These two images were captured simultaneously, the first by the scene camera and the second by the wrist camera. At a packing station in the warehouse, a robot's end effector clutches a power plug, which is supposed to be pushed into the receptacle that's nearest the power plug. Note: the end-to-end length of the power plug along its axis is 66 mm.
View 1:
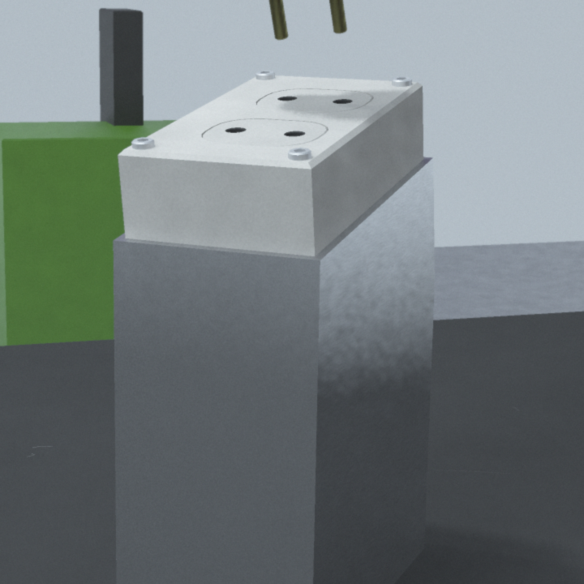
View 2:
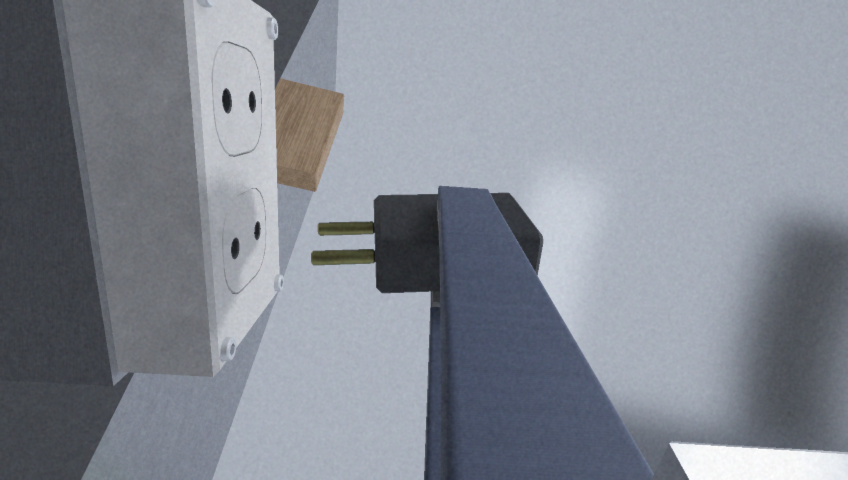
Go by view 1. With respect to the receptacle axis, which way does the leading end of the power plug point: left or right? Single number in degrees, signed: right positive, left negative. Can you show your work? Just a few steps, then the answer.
Leading end at [311, 35]
10 mm back along its center line: [306, 4]
If it were straight, that would be at [309, 3]
The difference has a component of 3.4 px left
At about 3.21 px/mm, that's 3.4 / 3.21 = 1.1 mm
Its rear end leans asin(1.1 / 10) = 6° that way, so its leading end points right
Final answer: 6

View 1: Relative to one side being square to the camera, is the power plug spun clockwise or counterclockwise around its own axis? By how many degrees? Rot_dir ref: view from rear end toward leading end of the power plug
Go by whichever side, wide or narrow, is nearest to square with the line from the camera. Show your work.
Across its leading end, its midline runs from [275, 39] to [347, 31]
Square to the camera, that would run from [274, 41] to [347, 29]
So it's rolled about 12° clockwise
Final answer: clockwise, 12°

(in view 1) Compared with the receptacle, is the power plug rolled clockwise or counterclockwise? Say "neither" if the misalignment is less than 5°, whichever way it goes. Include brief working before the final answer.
Across its leading end, its midline runs from [275, 39] to [347, 31]
Matched to the receptacle, that would run from [277, 37] to [345, 33]
So it's rolled about 11° counterclockwise
Final answer: counterclockwise

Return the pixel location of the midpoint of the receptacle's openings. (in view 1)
[314, 100]

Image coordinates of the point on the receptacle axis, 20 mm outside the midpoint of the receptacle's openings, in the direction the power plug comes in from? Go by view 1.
[312, 37]

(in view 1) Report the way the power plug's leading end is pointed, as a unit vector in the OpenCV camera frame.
[0.15, 0.91, 0.38]

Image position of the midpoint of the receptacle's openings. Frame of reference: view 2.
[247, 238]

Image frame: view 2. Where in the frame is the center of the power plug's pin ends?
[315, 242]

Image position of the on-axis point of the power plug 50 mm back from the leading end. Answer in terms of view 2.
[474, 238]

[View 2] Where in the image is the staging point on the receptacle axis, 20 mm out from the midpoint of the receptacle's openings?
[312, 242]

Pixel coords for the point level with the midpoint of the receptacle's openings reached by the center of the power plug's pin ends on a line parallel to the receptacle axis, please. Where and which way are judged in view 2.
[247, 238]

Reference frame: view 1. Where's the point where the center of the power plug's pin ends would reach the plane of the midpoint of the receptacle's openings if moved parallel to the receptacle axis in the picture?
[313, 99]
